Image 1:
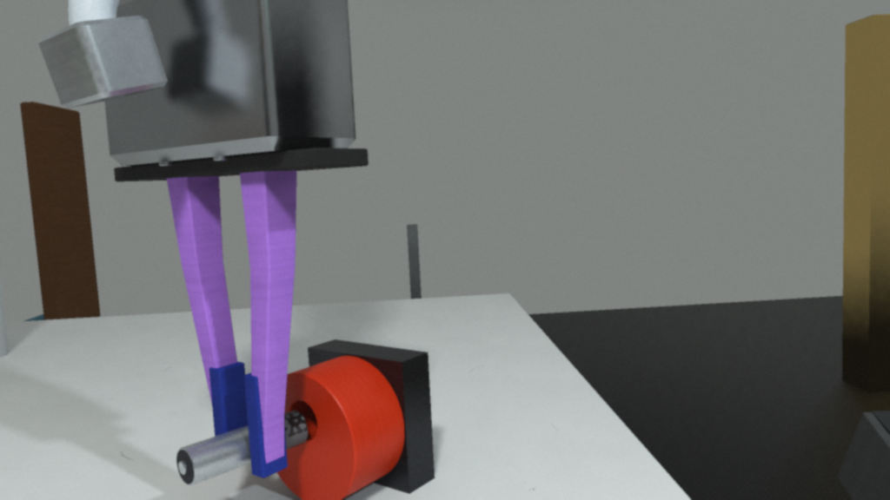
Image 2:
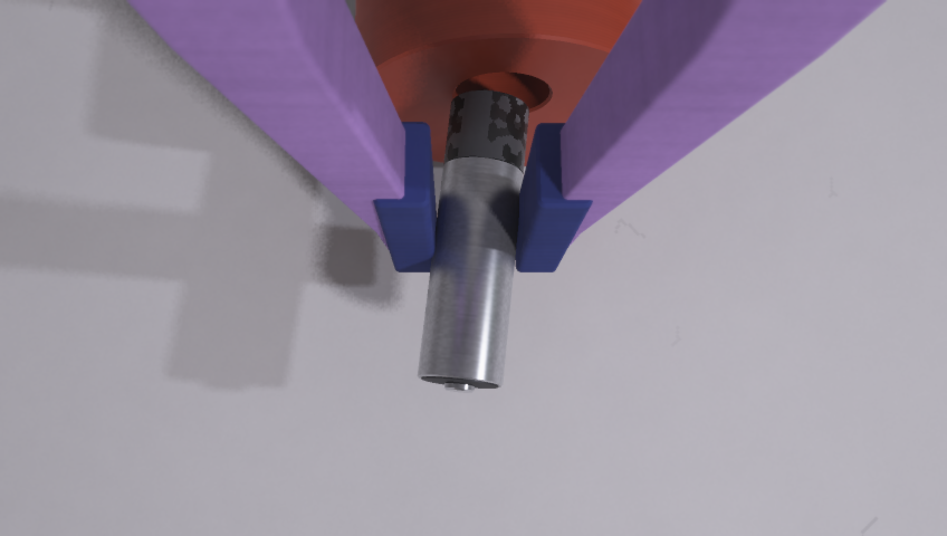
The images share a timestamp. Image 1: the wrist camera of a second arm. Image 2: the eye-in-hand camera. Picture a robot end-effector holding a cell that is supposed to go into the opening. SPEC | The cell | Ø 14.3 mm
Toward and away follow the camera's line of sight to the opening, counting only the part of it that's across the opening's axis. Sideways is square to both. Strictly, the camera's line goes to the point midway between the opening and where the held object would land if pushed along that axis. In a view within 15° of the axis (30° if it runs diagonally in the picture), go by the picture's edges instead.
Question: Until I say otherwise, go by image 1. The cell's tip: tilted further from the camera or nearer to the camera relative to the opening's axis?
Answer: nearer

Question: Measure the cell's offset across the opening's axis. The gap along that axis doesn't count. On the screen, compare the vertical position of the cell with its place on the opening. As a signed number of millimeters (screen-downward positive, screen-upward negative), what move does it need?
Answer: -1.7 mm

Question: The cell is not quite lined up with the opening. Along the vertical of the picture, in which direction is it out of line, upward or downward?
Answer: Downward

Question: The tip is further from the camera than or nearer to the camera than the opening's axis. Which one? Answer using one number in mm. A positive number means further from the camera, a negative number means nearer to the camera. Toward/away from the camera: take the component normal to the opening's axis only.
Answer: +3.0

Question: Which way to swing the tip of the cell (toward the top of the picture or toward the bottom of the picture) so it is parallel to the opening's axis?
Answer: up
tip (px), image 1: (298, 426)
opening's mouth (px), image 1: (302, 420)
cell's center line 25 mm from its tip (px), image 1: (245, 445)
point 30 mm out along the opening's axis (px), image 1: (243, 445)
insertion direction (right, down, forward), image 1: [0.59, -0.11, 0.80]
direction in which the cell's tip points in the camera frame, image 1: [0.68, -0.11, 0.73]
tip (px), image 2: (490, 106)
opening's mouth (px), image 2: (502, 95)
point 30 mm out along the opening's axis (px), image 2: (504, 259)
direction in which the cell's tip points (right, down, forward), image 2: [0.10, -0.96, 0.25]
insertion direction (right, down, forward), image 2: [-0.01, -0.97, 0.24]
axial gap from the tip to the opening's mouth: 0.9 mm
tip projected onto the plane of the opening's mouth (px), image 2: (490, 102)
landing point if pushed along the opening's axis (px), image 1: (299, 426)

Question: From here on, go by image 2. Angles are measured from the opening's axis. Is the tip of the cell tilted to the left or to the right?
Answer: The tip is tilted to the right.

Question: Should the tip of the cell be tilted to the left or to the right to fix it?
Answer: The tip should be tilted to the left.
